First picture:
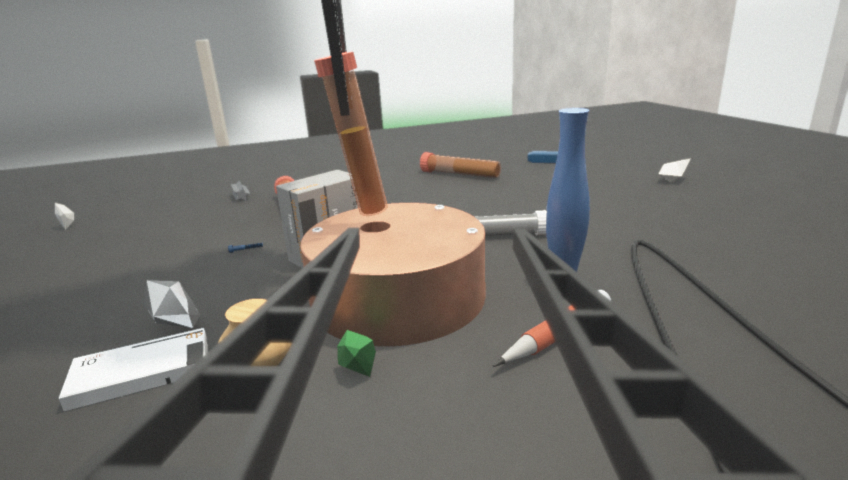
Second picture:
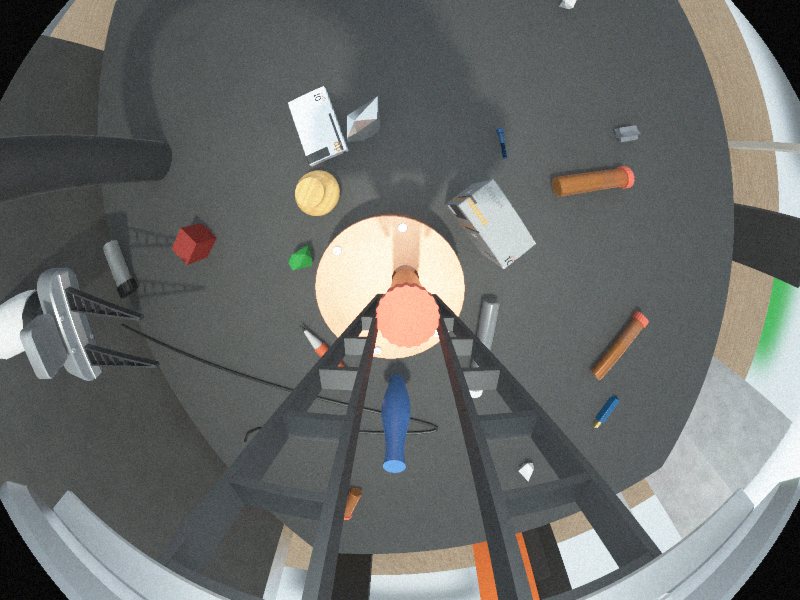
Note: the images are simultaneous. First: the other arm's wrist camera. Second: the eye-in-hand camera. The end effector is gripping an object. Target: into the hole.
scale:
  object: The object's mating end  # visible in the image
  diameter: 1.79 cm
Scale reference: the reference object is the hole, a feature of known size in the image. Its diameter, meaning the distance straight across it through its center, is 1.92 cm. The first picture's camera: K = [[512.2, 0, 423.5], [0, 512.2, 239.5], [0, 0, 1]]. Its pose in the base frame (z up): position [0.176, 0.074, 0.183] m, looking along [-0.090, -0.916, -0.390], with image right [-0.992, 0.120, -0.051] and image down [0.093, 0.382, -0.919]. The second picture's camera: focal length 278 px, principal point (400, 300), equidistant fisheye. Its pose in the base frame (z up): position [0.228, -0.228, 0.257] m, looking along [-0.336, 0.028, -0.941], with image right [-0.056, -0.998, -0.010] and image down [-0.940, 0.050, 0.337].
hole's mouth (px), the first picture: (375, 226)
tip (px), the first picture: (374, 211)
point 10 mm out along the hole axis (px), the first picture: (373, 211)
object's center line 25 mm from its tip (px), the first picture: (364, 172)
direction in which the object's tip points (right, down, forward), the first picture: [0.20, 0.90, 0.39]
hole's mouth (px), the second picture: (405, 278)
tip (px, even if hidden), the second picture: (405, 282)
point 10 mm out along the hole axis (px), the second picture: (405, 282)
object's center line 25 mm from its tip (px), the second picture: (405, 288)
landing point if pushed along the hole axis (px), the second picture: (405, 278)
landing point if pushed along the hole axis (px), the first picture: (375, 226)

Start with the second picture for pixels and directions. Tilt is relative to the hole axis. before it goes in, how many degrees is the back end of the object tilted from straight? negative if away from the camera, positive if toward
+9°

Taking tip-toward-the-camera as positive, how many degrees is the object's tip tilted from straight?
-9 degrees

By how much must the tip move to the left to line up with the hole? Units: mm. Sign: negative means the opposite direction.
0.0

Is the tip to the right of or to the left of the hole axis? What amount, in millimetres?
0.0 mm
